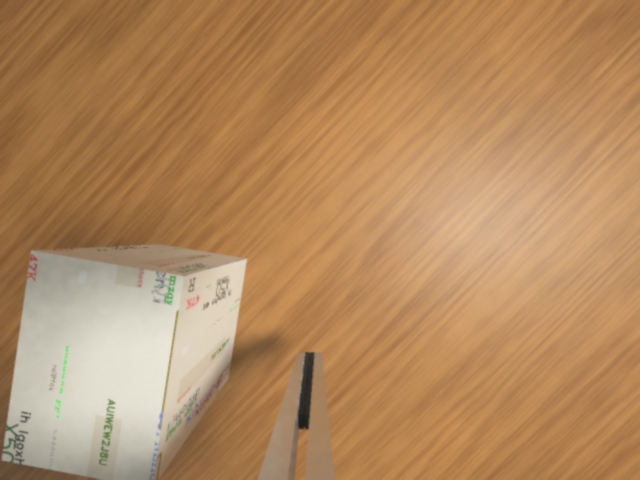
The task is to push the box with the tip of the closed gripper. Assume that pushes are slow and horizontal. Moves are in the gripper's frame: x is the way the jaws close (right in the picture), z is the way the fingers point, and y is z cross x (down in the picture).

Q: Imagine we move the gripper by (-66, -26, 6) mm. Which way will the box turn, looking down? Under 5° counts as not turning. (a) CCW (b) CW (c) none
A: a

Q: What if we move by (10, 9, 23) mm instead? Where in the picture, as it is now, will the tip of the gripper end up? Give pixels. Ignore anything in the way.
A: (328, 345)

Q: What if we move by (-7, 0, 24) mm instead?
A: (300, 330)
